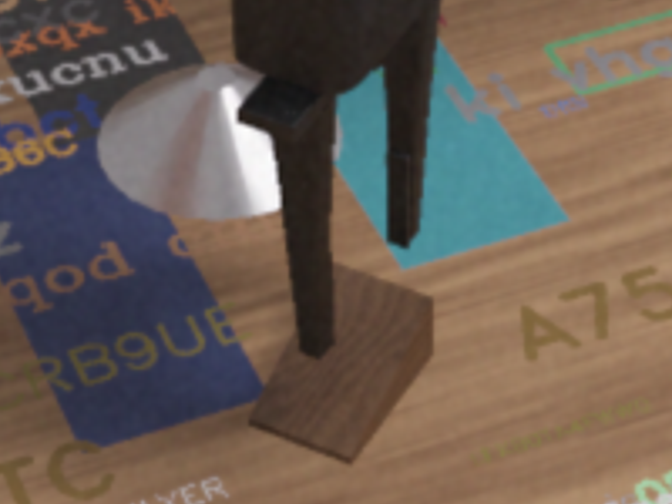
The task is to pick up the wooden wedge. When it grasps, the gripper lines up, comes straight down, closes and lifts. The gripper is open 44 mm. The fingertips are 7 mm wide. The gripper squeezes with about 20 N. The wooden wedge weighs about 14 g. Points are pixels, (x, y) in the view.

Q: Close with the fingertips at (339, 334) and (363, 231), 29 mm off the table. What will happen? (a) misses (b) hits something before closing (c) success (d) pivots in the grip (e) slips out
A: a
